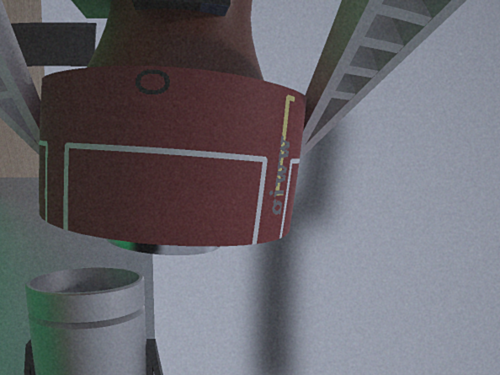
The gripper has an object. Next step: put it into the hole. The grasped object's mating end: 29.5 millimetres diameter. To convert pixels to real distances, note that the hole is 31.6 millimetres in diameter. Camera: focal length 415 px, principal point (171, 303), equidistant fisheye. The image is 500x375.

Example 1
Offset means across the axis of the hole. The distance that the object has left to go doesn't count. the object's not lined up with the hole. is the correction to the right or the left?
to the left
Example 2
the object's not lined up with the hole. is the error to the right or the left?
to the right
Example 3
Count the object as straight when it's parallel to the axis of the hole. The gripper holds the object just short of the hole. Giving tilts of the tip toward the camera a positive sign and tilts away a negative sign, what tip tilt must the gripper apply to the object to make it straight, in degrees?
+8.3°
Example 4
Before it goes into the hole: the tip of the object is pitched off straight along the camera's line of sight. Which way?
Away from the lens
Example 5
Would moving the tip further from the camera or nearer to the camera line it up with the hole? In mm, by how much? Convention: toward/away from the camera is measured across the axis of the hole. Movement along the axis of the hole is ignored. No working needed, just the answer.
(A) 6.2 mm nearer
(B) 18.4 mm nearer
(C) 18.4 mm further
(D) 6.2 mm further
C
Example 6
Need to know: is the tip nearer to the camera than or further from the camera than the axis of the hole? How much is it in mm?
18.4 mm nearer
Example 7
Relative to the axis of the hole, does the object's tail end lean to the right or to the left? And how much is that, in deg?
3.6° right
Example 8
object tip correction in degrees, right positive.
3.6
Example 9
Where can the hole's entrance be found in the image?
(84, 278)
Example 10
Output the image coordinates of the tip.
(163, 237)
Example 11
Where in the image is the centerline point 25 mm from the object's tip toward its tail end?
(170, 131)
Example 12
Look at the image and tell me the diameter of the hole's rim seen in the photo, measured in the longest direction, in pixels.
110
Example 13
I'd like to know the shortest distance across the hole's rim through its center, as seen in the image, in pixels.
24
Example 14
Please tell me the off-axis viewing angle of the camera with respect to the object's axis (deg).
75.0
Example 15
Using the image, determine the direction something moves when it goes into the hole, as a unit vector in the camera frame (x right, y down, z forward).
[0.01, 0.96, 0.28]
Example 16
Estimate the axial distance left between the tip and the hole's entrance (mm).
13.3
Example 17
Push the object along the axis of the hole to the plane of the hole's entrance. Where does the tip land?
(163, 291)
